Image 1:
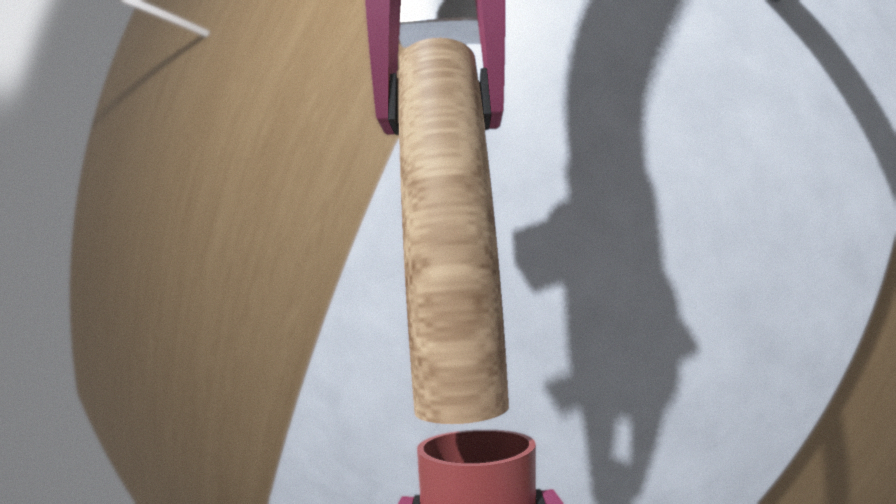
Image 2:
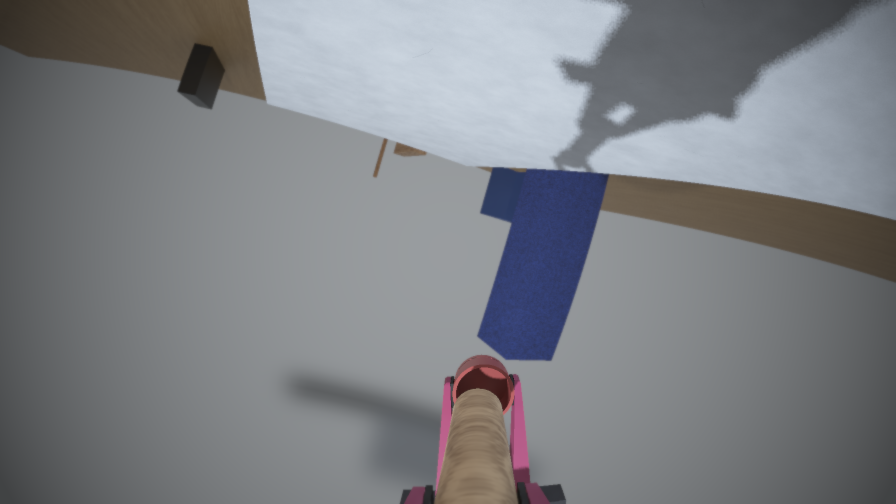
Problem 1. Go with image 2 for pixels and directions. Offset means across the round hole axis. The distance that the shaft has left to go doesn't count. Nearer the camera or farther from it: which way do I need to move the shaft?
Nearer the camera.
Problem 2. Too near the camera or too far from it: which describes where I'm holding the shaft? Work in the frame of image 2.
Too far from it.
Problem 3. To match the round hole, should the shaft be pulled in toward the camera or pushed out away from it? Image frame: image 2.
Pulled in
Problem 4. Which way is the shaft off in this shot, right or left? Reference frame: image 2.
It's off to the left.
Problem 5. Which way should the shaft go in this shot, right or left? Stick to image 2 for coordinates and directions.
It should go right.
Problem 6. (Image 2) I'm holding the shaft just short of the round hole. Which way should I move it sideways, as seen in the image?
Right.
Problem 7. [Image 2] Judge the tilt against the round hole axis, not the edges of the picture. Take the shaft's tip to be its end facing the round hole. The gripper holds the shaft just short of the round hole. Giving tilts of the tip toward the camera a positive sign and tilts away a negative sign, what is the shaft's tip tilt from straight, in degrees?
+3°
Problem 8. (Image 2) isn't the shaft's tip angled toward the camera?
yes
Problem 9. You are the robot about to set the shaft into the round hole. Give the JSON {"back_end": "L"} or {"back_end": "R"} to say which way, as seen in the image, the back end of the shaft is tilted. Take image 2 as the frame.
{"back_end": "L"}
